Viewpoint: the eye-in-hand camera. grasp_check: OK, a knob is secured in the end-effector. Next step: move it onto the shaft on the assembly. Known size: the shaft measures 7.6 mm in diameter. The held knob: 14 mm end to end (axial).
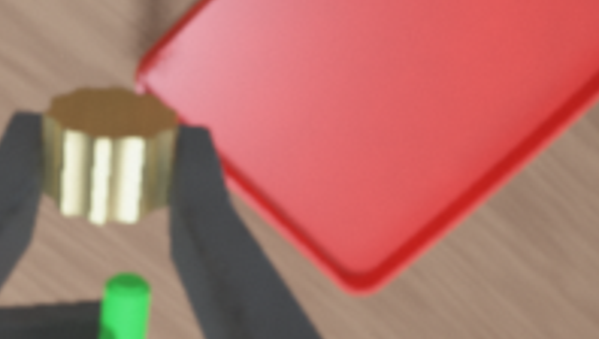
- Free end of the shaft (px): [128, 280]
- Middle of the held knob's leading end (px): [106, 189]
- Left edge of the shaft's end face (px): [112, 278]
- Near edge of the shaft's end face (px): [127, 288]
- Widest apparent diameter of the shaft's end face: 33 px
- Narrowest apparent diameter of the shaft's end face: 17 px
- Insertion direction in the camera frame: [-0.04, 0.90, 0.43]
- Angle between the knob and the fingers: 90 deg
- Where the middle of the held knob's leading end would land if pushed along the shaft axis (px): [100, 269]
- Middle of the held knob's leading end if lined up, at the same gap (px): [136, 199]

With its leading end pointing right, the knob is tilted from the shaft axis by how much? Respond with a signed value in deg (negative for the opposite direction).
0
